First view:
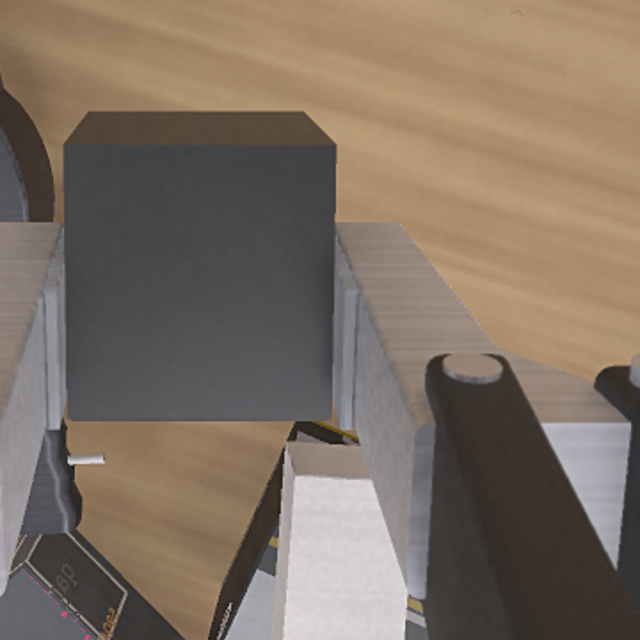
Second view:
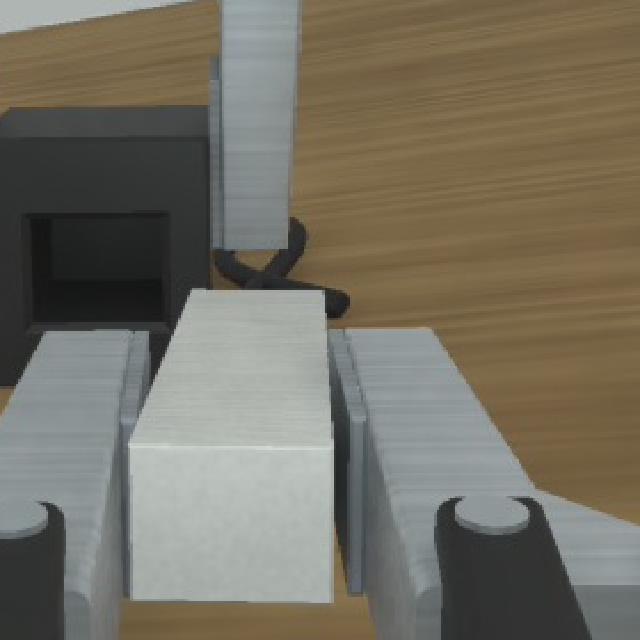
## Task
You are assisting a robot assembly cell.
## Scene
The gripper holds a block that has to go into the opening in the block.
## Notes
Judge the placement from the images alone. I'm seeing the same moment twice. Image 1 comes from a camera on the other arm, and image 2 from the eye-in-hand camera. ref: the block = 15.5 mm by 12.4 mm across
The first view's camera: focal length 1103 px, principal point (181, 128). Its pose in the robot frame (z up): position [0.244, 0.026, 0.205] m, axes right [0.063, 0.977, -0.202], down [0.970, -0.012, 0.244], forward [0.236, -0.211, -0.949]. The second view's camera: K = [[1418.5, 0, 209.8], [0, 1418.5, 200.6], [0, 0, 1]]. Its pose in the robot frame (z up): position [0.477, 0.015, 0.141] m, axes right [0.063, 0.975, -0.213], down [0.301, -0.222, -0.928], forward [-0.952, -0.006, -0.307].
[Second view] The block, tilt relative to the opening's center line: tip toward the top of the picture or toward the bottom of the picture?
Down
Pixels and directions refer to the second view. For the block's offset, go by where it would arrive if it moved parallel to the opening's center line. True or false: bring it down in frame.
False
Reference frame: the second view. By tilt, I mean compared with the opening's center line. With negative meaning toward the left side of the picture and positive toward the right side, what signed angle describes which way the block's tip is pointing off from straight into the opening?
+4°
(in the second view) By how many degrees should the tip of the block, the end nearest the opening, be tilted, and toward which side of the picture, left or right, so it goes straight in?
4° to the left
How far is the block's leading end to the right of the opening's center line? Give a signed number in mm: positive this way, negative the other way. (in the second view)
20
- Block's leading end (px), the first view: (348, 460)
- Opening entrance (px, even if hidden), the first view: (197, 369)
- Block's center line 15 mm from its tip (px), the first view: (340, 570)
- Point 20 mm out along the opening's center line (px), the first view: (197, 519)
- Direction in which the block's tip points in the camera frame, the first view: [0.06, -1.00, -0.06]
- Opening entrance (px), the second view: (96, 273)
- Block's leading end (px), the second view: (257, 341)
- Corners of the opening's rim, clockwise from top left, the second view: (29, 221), (161, 220), (163, 324), (32, 325)
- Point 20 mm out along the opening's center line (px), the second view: (82, 315)
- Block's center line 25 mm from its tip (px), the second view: (249, 398)
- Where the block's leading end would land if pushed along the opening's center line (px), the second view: (254, 309)
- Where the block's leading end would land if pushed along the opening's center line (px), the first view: (350, 356)
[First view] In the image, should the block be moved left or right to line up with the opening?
Left
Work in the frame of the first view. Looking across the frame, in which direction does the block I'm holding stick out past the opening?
To the right.
